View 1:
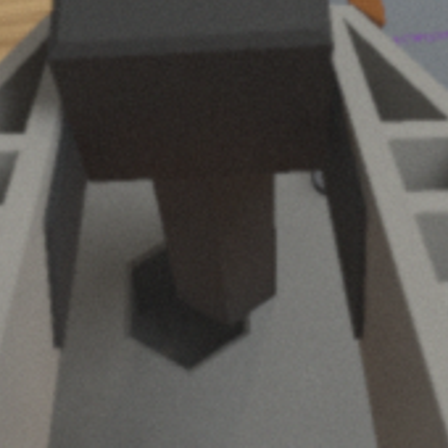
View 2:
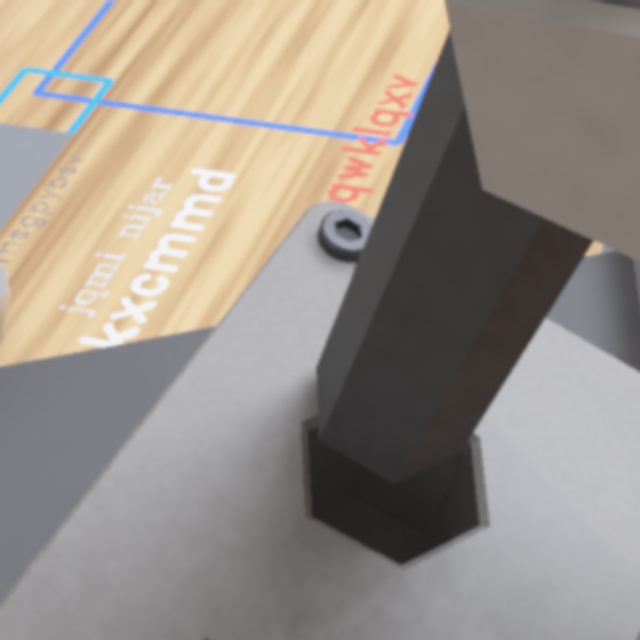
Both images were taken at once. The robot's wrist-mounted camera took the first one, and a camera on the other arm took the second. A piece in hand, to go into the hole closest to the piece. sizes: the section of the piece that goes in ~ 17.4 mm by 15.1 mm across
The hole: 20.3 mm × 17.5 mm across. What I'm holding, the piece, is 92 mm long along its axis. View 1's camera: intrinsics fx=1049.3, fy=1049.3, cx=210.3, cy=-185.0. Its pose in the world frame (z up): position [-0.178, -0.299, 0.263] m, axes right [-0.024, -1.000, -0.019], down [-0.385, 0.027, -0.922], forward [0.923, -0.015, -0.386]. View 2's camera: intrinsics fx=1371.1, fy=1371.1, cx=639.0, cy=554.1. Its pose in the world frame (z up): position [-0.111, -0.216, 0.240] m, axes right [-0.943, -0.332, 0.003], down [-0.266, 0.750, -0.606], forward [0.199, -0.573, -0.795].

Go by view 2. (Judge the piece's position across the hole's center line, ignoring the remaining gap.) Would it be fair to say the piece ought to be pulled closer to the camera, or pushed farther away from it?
pulled
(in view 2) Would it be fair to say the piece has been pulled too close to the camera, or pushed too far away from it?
pushed
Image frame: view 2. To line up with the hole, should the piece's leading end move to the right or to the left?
Right
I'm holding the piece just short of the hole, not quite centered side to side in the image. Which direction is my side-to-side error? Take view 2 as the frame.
Leftward.
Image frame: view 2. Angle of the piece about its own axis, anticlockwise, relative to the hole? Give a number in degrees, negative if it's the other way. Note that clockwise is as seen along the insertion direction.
0
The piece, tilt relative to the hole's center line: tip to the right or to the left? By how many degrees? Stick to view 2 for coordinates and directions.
Left, 2°
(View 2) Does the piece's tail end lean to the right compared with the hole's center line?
Yes
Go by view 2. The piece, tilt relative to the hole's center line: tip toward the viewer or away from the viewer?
Away
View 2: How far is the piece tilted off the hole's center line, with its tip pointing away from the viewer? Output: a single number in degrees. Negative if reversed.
3
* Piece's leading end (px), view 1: x=226, y=268
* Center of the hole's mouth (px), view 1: x=186, y=297
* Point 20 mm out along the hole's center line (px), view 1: x=183, y=246
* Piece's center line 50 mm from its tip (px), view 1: x=210, y=127
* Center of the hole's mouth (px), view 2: x=396, y=474
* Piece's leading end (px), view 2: x=389, y=409
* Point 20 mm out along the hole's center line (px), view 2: x=447, y=366
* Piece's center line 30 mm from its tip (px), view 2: x=473, y=243
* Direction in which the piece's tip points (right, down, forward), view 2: [-0.40, 0.40, 0.83]
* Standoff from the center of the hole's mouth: 0.7 mm
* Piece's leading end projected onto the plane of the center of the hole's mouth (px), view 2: x=388, y=413
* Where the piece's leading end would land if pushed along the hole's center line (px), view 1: x=226, y=269
